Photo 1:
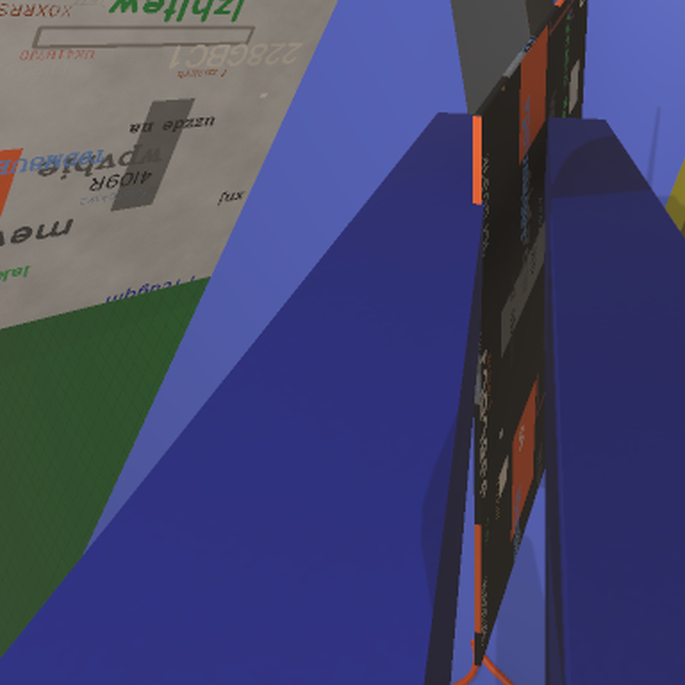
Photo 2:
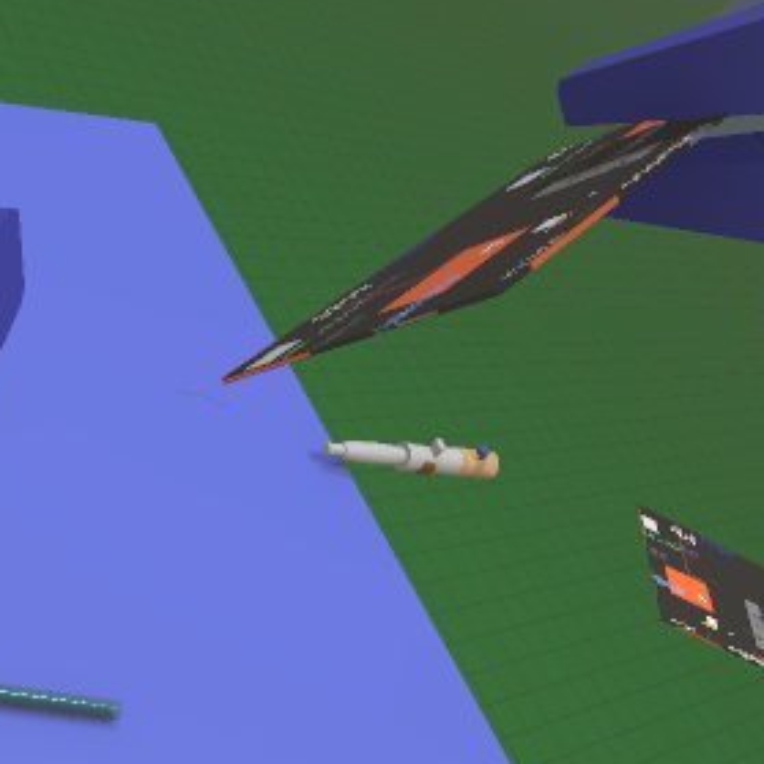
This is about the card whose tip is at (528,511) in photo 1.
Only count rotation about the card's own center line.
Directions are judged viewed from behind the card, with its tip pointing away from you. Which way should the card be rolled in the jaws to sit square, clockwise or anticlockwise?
anticlockwise
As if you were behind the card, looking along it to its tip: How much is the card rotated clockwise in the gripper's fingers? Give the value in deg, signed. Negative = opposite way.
14
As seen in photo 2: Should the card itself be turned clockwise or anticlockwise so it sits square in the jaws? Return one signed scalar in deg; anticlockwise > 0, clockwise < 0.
-14
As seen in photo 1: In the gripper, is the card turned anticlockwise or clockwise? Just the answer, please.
clockwise
